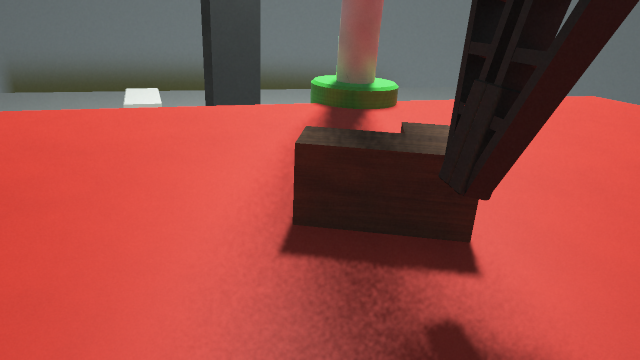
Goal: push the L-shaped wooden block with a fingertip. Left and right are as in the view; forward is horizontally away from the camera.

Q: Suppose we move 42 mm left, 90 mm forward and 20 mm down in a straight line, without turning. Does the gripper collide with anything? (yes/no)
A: yes
